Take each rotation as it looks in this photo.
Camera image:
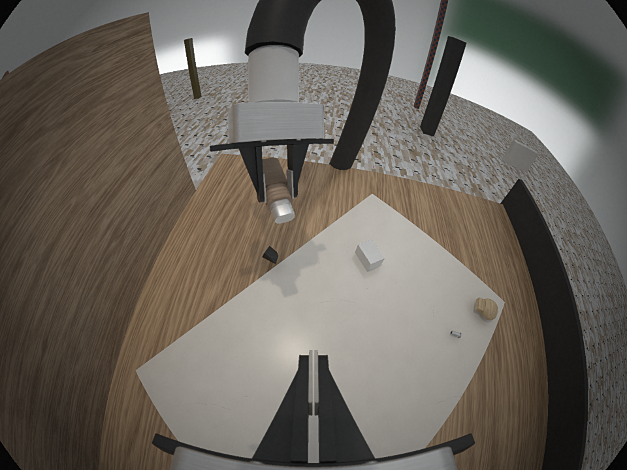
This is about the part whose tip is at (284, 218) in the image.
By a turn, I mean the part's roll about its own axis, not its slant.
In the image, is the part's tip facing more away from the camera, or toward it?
toward
